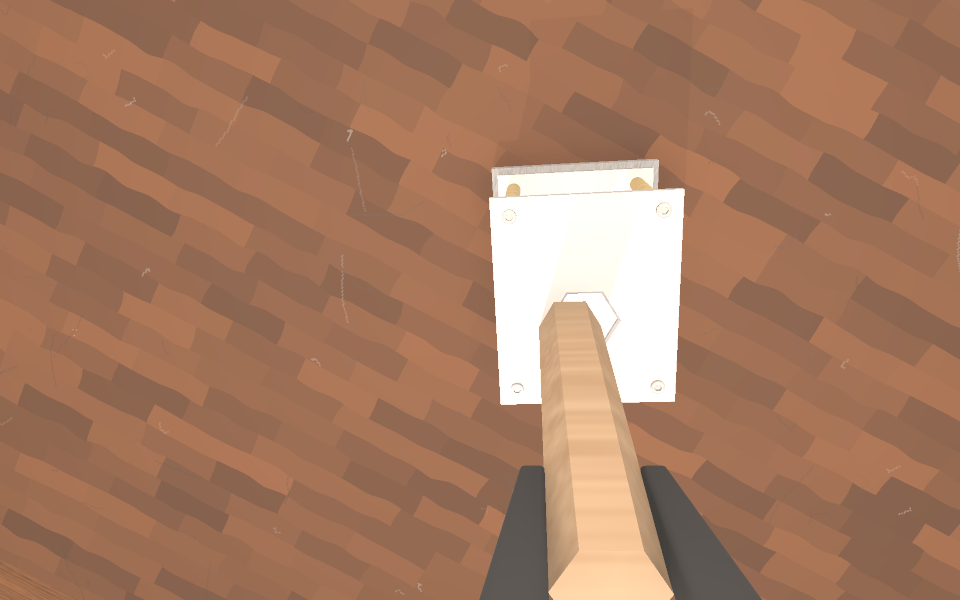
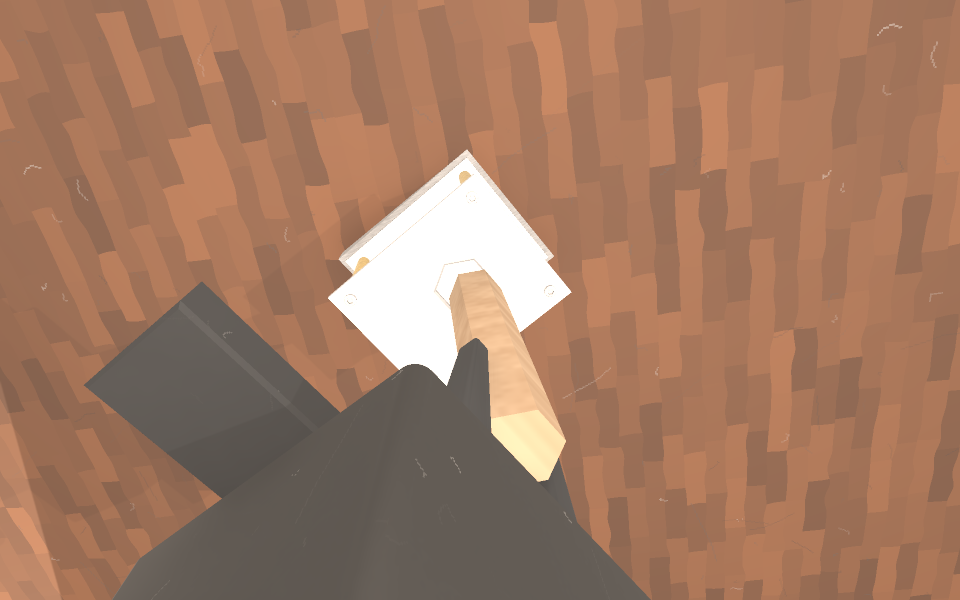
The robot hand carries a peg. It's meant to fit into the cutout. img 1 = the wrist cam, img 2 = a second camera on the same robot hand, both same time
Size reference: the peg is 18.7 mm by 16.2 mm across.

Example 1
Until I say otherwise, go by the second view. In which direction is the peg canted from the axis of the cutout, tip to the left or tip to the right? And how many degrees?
1° left

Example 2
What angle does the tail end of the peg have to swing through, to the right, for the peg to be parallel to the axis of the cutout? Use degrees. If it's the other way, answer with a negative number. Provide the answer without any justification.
-1

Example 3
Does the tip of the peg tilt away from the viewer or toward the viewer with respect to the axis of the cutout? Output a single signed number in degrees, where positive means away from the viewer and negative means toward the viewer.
+1

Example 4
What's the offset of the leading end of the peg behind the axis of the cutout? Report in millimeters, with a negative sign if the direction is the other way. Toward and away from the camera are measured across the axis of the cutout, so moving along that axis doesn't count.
+3
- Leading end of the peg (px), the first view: [569, 326]
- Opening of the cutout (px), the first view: [584, 321]
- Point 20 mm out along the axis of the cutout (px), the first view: [590, 347]
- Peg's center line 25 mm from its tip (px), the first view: [575, 363]
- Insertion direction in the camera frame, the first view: [0.08, -0.33, 0.94]
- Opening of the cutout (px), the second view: [463, 286]
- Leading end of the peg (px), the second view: [475, 293]
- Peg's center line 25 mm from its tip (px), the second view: [482, 317]
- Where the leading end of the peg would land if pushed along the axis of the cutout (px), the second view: [475, 293]
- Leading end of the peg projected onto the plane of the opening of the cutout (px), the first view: [569, 326]

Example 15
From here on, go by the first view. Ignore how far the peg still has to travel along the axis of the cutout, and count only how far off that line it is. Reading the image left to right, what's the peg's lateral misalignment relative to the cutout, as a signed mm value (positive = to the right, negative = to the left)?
-5 mm

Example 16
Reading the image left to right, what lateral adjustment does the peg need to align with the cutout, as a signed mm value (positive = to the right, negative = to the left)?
+5 mm
